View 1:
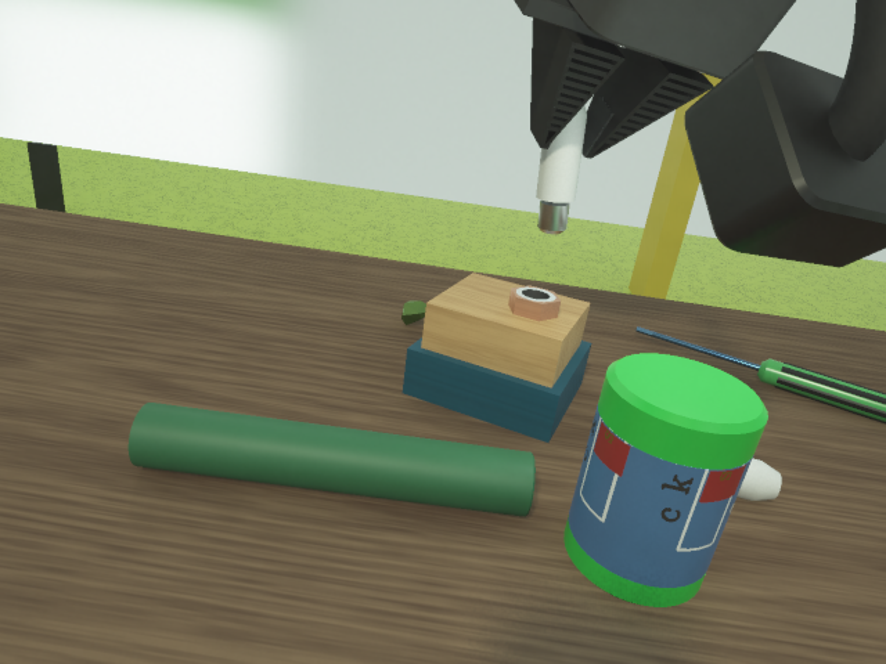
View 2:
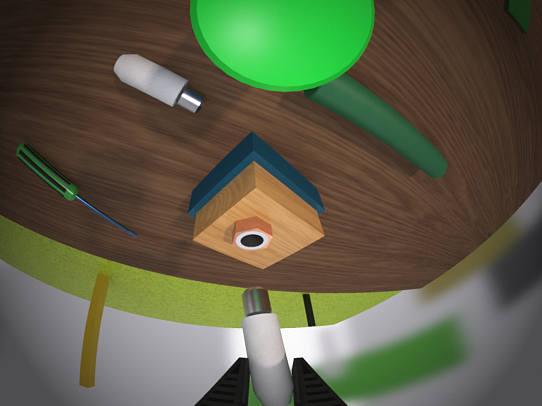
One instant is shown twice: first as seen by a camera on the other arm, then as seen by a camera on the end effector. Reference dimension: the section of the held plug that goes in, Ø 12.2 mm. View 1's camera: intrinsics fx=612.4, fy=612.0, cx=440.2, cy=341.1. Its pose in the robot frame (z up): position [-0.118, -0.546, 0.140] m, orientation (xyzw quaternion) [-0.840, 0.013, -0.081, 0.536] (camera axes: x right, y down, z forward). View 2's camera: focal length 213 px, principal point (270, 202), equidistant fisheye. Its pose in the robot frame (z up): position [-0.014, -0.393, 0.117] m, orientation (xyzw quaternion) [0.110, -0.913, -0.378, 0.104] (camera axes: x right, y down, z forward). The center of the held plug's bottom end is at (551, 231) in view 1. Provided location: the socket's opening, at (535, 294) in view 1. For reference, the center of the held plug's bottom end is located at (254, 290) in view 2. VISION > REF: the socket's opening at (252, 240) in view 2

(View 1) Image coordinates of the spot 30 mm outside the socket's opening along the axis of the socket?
(549, 227)
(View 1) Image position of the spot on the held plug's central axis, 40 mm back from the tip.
(563, 131)
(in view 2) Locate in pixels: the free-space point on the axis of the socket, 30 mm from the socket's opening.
(255, 293)
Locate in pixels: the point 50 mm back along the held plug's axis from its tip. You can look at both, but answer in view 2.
(275, 397)
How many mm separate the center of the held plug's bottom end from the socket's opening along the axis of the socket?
29 mm
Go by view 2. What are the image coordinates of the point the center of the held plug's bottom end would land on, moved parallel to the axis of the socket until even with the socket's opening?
(250, 239)
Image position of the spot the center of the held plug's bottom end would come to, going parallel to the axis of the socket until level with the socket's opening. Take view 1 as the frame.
(538, 295)
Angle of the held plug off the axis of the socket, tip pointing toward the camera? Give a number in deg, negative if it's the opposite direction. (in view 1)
-3
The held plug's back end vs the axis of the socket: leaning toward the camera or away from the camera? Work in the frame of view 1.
toward
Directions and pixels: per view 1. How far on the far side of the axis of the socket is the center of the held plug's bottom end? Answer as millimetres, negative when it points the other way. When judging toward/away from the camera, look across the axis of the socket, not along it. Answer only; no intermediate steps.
-1
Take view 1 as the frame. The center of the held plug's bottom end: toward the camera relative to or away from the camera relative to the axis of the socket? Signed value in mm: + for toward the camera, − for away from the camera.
1
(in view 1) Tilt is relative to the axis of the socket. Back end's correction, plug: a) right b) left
a
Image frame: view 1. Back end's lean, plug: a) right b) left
b
